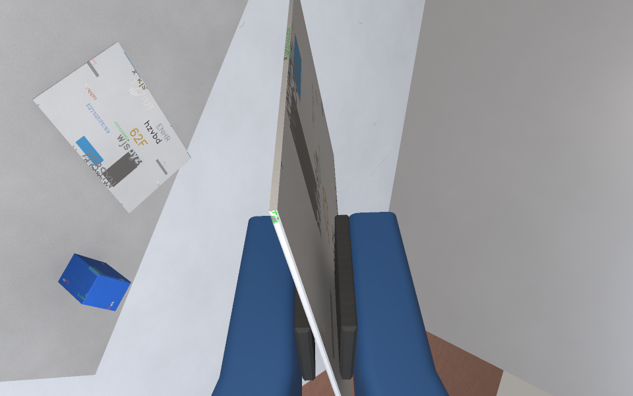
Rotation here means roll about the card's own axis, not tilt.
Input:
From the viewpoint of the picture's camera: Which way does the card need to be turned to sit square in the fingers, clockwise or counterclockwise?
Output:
clockwise
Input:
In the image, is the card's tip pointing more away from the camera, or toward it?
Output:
away
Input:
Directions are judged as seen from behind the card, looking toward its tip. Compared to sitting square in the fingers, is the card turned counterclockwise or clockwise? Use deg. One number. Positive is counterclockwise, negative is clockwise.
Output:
10
